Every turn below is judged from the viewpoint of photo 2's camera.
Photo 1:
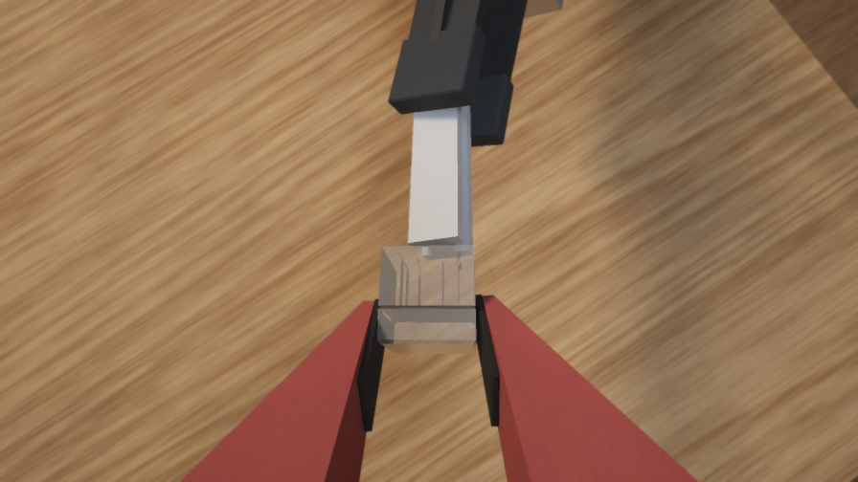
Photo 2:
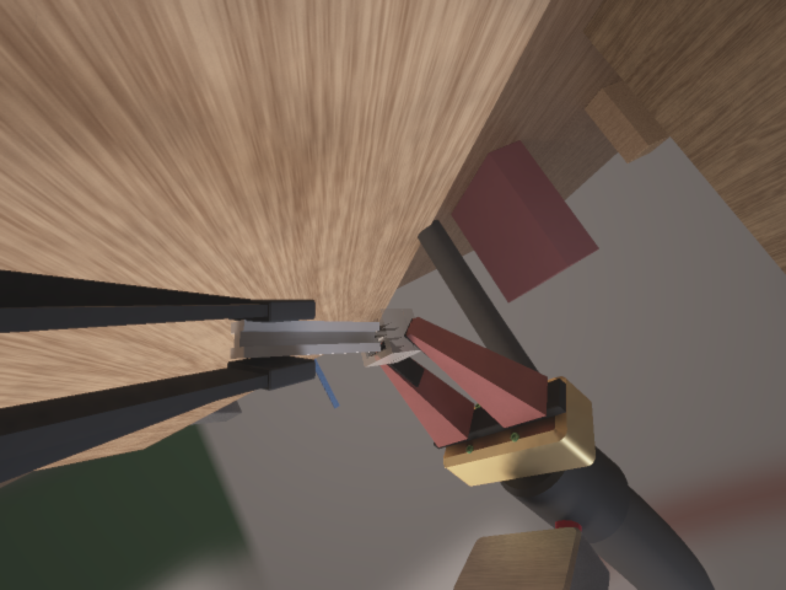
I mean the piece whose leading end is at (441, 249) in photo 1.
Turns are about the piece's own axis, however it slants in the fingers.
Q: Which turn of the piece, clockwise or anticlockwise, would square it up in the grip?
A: clockwise

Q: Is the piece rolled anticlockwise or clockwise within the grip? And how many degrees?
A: 9° anticlockwise

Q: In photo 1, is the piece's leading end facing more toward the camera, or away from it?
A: toward
